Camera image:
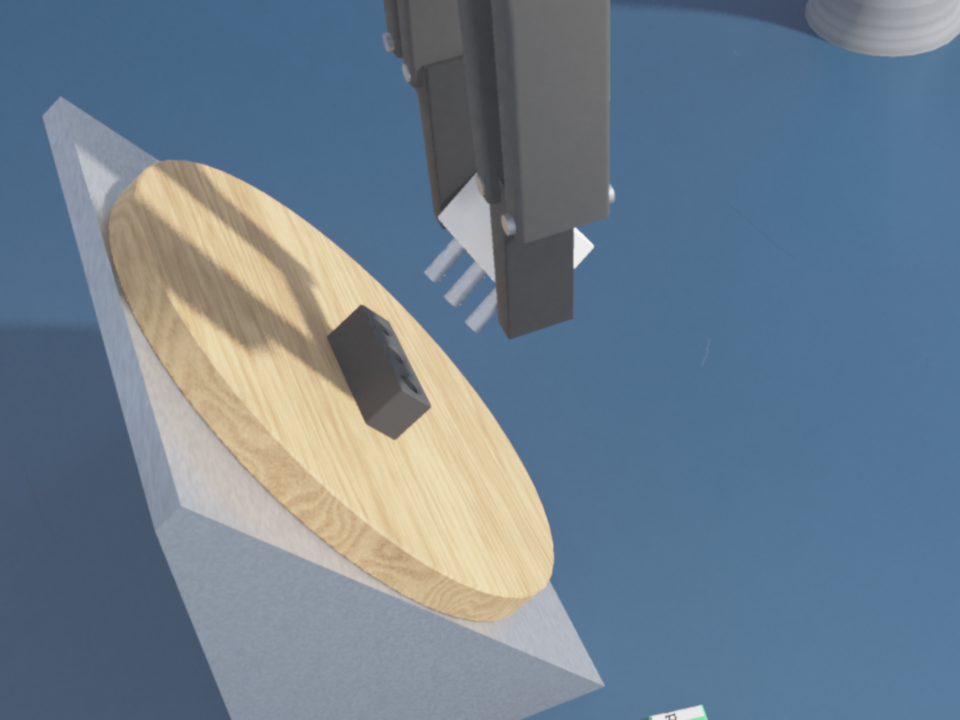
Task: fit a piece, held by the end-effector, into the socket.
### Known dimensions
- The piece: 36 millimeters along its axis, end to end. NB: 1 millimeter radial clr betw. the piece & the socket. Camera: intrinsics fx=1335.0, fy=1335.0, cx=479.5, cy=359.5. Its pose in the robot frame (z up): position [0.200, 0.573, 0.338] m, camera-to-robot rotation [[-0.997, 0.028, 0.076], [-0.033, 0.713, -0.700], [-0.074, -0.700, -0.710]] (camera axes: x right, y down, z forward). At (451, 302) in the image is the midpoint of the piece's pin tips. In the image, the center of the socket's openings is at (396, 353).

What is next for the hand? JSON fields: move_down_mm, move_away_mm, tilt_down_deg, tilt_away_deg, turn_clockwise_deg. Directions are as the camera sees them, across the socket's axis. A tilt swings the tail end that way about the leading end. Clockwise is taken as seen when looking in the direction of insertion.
{"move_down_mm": 0.1, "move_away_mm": 10.7, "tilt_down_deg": 5, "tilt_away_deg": -5, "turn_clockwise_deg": 1}
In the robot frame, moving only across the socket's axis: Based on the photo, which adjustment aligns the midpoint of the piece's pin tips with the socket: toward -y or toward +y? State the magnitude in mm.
-y, 8.8 mm
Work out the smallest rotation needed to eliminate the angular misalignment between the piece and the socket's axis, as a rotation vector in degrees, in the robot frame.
[-4, -2, -6]
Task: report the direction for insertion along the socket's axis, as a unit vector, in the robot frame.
[0.75, 0.32, -0.58]
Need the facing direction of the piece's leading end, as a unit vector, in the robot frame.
[0.69, 0.43, -0.58]
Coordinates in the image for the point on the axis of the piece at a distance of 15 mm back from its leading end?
(489, 258)
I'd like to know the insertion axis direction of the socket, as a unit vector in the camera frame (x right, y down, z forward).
[-0.72, 0.65, 0.24]
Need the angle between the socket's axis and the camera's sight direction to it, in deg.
74°
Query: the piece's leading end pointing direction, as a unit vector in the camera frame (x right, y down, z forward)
[-0.66, 0.73, 0.16]
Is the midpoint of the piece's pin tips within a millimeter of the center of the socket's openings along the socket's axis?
No
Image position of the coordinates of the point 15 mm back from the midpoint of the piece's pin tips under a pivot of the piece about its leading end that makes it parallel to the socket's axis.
(492, 263)
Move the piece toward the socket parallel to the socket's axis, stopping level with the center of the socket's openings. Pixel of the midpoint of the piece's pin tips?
(387, 361)
